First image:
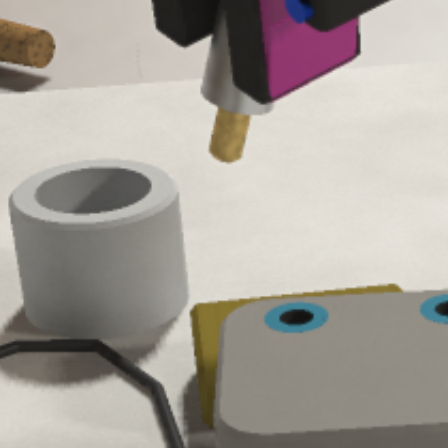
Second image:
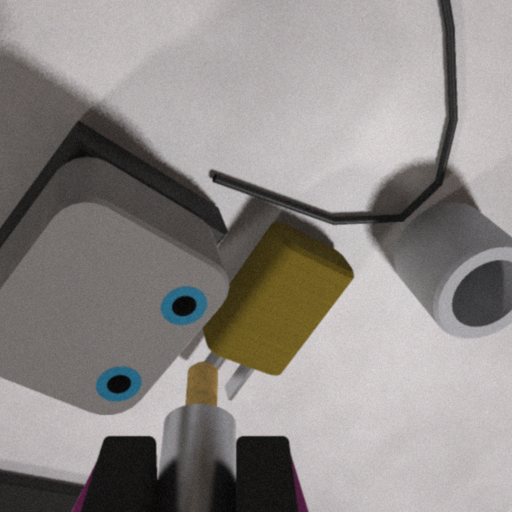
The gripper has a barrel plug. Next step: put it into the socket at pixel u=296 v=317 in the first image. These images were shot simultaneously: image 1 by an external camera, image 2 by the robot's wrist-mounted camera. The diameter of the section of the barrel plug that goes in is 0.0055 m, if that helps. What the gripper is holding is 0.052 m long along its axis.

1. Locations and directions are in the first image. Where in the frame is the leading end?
(224, 157)

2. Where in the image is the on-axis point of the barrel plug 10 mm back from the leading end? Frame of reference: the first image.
(236, 103)

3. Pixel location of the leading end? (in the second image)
(203, 368)

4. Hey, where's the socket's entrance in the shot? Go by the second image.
(184, 306)

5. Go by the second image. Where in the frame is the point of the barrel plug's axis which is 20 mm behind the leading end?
(197, 480)

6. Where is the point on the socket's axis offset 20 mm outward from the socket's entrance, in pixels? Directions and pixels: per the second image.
(196, 363)

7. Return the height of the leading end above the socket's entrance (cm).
3.55 cm

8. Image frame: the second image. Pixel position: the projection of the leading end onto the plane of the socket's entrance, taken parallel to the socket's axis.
(179, 262)

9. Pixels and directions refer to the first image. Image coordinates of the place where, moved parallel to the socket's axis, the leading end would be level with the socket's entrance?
(241, 344)

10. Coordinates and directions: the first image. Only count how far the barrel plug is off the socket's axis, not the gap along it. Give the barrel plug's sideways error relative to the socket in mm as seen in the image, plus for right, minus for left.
-9.9 mm

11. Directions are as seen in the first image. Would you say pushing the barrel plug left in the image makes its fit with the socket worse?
Yes

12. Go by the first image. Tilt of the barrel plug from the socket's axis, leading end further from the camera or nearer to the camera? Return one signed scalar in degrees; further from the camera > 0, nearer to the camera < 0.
3

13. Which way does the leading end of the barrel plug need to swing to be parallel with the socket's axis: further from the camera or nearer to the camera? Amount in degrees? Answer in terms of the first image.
nearer, 3 deg

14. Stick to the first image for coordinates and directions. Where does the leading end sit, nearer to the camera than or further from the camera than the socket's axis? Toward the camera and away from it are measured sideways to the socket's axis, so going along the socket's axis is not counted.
nearer

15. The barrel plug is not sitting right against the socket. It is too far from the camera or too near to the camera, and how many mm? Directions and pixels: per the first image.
Too near to the camera, by 8.3 mm.

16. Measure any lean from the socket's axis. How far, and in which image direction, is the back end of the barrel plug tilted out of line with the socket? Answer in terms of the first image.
16° to the right

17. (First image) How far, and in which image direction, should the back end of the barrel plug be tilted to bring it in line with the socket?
16° to the left

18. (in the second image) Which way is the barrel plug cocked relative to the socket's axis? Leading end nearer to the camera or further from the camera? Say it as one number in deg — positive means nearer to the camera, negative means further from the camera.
9

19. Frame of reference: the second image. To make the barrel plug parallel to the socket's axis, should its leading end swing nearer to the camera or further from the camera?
further
